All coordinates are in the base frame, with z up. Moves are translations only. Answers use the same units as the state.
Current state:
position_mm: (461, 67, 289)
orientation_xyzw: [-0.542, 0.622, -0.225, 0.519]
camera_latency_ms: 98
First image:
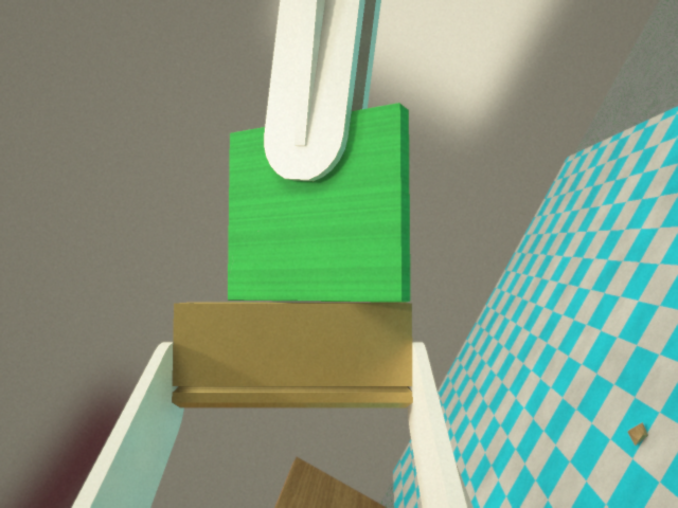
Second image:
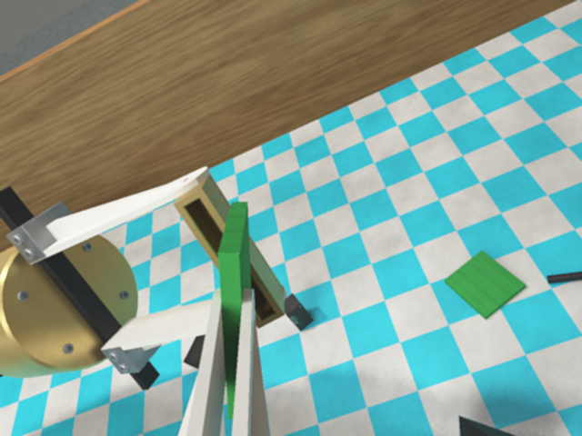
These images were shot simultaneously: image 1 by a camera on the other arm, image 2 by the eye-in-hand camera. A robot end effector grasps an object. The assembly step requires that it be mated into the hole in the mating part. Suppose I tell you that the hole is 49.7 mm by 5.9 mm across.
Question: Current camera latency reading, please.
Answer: 98 ms
